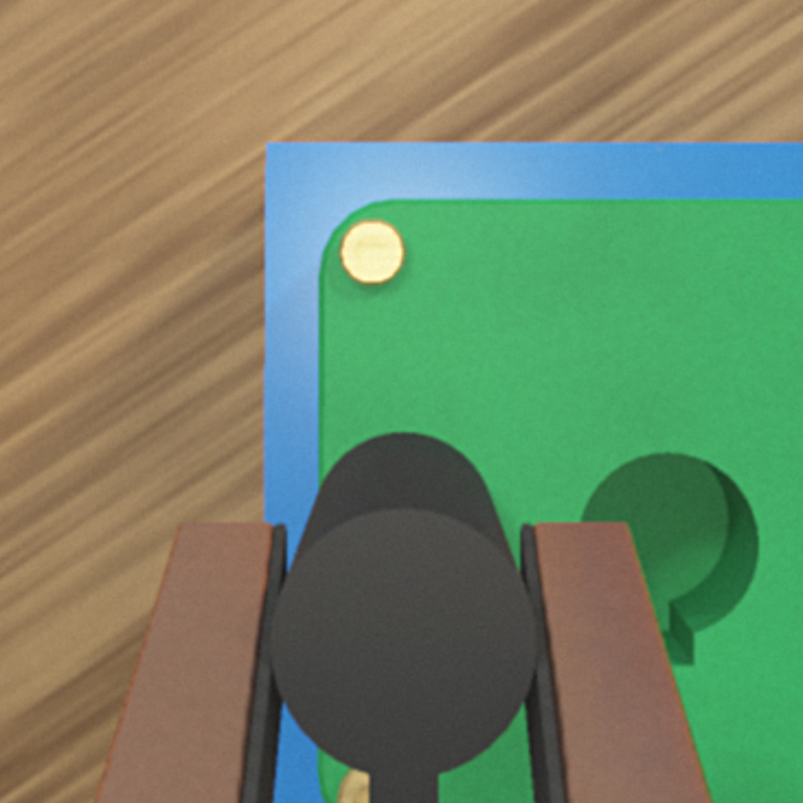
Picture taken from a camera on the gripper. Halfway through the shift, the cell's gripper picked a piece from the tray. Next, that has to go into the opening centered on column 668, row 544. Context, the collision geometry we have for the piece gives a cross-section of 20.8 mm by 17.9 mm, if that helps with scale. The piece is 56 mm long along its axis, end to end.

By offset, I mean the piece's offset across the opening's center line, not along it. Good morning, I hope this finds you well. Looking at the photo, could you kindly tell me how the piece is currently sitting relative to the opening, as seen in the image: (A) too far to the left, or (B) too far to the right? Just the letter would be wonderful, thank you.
A
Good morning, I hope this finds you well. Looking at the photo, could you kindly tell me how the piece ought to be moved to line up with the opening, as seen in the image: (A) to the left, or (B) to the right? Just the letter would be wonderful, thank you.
B
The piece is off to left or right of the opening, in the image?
Left
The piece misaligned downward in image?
No
